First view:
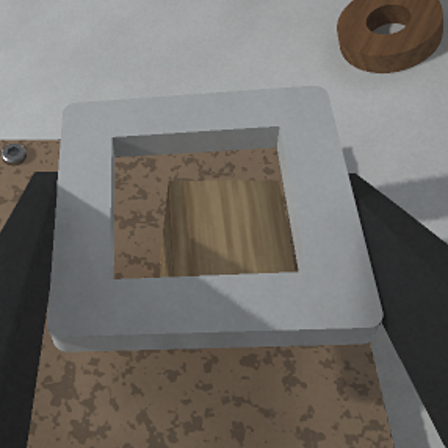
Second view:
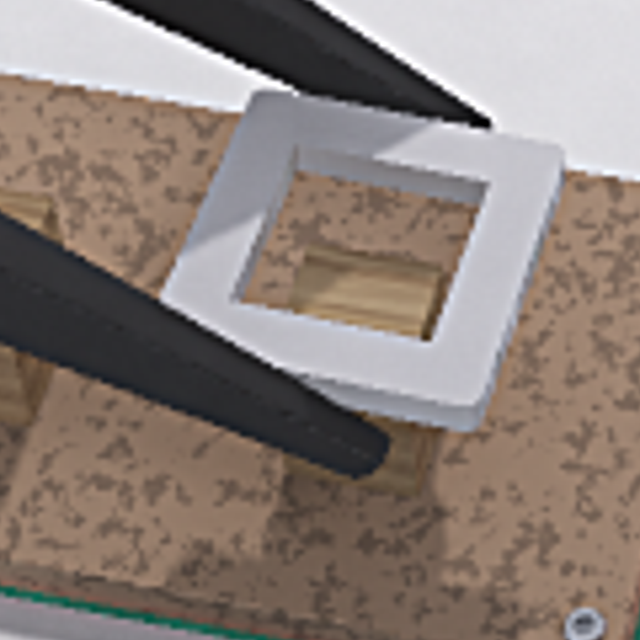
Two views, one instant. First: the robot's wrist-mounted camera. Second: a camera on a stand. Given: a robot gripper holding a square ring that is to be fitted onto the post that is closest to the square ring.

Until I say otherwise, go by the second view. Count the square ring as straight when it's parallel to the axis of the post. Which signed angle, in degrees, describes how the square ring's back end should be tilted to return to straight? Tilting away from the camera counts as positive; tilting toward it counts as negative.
-5°

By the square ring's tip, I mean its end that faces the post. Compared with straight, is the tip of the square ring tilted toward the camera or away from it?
The tip is tilted 5° toward the camera.

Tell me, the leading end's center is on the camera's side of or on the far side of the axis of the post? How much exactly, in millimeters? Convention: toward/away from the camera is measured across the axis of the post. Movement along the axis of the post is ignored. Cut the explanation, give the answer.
5.0 mm to the far side

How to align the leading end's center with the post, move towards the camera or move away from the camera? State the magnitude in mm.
5.0 mm towards

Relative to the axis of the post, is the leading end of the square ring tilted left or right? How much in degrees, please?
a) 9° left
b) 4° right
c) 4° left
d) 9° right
c

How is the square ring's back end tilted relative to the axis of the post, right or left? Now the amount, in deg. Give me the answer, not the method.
4° right

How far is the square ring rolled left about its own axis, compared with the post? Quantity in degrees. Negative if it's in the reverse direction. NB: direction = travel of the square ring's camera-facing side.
1

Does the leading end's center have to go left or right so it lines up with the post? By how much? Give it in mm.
1.9 mm left

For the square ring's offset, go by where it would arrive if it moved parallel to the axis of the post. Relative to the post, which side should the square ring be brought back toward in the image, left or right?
Left
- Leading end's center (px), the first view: [200, 217]
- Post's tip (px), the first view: [229, 226]
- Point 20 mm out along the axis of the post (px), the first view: [247, 154]
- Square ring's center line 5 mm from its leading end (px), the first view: [199, 200]
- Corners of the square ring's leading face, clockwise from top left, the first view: [68, 124], [321, 106], [378, 344], [52, 353]
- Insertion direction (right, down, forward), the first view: [0.03, 0.58, 0.82]
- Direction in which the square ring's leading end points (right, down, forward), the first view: [0.13, 0.60, 0.79]
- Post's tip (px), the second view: [355, 312]
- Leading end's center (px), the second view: [362, 266]
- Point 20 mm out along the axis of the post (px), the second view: [343, 227]
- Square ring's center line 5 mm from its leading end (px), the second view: [362, 243]
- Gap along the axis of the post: 3.2 mm
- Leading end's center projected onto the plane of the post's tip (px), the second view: [364, 280]
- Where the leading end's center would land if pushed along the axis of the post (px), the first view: [198, 228]

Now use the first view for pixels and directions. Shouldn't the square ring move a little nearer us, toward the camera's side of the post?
No

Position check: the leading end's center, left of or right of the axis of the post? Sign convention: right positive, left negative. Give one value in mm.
-5.1

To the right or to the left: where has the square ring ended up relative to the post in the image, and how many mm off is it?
To the left, 5.1 mm
